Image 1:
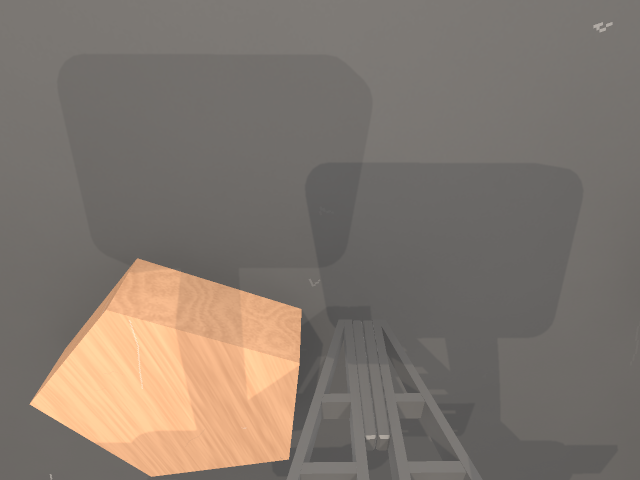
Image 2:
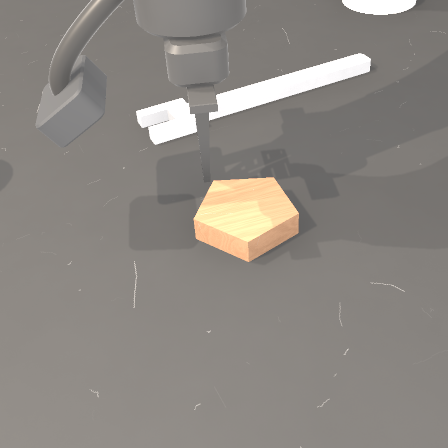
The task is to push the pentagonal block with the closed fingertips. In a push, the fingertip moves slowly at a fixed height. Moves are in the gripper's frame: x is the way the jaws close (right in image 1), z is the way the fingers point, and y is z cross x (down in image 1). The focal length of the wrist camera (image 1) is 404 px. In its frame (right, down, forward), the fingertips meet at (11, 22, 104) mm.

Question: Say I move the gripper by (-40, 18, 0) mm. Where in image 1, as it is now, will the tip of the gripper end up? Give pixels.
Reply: (215, 372)

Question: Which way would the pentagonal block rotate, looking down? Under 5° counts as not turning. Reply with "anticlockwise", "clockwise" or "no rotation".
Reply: anticlockwise
